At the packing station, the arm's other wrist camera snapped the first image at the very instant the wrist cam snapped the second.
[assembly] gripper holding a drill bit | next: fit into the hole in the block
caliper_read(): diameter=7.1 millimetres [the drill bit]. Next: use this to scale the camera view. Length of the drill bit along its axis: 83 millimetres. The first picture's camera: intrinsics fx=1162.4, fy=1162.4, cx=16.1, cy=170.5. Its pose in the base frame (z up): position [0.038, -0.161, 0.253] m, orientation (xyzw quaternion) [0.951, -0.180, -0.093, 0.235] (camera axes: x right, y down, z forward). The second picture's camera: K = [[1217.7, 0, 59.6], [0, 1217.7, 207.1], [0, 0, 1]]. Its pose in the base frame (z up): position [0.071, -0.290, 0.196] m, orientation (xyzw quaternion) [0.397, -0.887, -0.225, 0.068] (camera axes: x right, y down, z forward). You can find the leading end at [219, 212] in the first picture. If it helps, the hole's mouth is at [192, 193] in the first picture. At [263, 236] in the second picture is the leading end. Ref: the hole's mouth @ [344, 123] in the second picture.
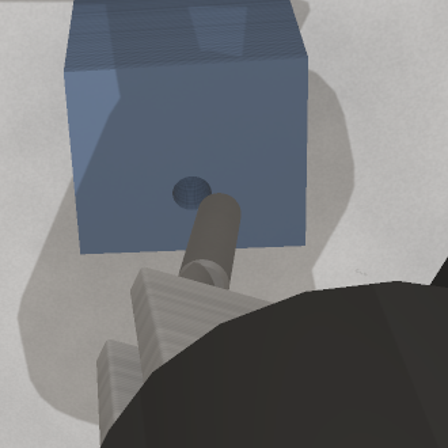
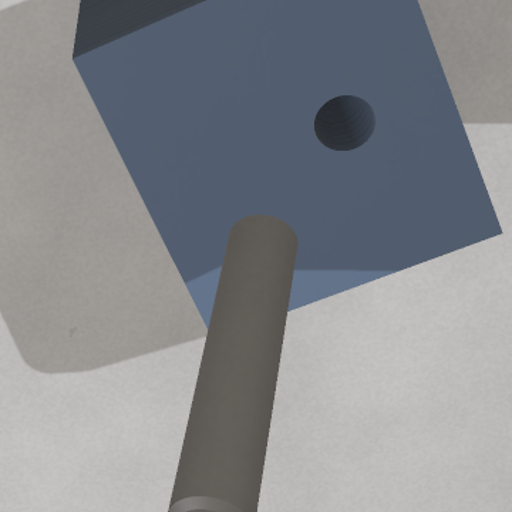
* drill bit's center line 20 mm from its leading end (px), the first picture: [211, 248]
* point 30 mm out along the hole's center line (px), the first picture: [198, 280]
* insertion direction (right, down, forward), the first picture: [0.09, -0.48, 0.87]
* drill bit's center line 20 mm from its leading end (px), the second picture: [237, 375]
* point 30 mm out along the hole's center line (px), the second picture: [389, 239]
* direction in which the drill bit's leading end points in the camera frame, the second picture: [0.24, -0.62, 0.74]
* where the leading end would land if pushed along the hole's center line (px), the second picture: [243, 132]
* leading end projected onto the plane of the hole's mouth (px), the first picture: [211, 138]
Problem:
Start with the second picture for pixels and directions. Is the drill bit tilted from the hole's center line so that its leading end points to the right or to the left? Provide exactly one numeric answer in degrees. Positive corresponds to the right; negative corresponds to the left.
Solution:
14
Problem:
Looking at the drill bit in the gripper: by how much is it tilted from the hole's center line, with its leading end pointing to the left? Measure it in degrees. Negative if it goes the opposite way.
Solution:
-14
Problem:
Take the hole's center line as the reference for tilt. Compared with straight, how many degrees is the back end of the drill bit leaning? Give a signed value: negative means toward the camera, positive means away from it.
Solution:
+8°
